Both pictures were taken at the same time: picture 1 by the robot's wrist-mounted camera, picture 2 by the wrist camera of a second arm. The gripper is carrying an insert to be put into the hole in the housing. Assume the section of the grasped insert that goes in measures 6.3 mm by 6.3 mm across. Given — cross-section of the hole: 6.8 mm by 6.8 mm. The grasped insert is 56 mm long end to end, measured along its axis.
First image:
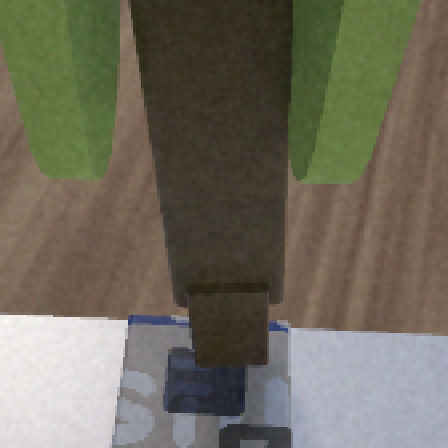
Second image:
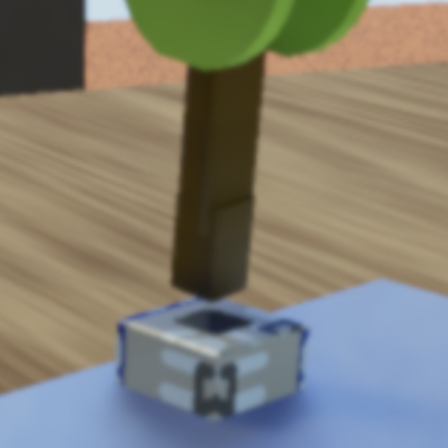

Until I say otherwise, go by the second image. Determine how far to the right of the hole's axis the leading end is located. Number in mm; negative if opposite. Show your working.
Leading end at [208, 287], hole at [213, 321]
Gap along the axis ≈ 2.7 mm
Pushed straight in, it lands at [207, 311]
Its miss has a component of 7.0 px to the left
Scale that way ≈ 9.15 px/mm
Offset = 7.0 / 9.15 = 0.8 mm
=> -0.8

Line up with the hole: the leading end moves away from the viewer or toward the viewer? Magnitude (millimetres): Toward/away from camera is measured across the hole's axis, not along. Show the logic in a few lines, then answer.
The second image: leading end at [208, 287], hole at [213, 321]
The first image: leading end at [231, 337], hole at [205, 380]
Let g be the gap along the axis, d the offset away from the second image's camera, and s the offset to the right in the second image
s ≈ -0.8 mm
In the second image it looks 3.6 mm out along the axis: 0.95 g + 0.31 d = 3.6
In the first image it looks 2.1 mm across the axis (right is positive): 0.77 d + 0.64 s = 2.1
Solving: g = 2.7 mm, d = 3.4 mm
=> toward, 3.4 mm

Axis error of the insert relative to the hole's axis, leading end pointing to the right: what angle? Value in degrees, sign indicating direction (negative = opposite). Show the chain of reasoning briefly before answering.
Leading end at [208, 287]
20 mm back along its center line: [223, 108]
If it were straight, that would be at [218, 103]
The difference has a component of 4.5 px to the right
At about 9.63 px/mm, that's 4.5 / 9.63 = 0.5 mm
Its rear end leans asin(0.5 / 20) = 1° that way, so its leading end points to the left
=> -1

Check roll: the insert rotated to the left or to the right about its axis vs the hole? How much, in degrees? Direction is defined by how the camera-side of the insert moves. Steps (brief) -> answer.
Across its leading end, its midline runs from [186, 279] to [230, 296]
Matched to the hole, that would run from [187, 278] to [229, 297]
So it's rolled about 2° to the right
=> right, 2°

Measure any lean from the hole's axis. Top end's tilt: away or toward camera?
toward

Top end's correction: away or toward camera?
away
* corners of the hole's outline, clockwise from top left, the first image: [168, 347], [244, 351], [243, 415], [162, 411]
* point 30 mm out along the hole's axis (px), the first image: [215, 86]
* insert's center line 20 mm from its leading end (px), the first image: [221, 173]
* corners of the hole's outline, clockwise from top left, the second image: [169, 319], [211, 307], [257, 322], [215, 335]
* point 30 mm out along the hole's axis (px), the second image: [230, 35]
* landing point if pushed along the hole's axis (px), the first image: [230, 355]

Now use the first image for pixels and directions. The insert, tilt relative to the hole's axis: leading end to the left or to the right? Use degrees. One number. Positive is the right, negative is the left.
+4

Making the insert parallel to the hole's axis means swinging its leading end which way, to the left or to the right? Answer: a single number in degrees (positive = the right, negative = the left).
-4

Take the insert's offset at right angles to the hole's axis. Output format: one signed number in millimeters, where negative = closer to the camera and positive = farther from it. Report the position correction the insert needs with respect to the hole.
-2.9
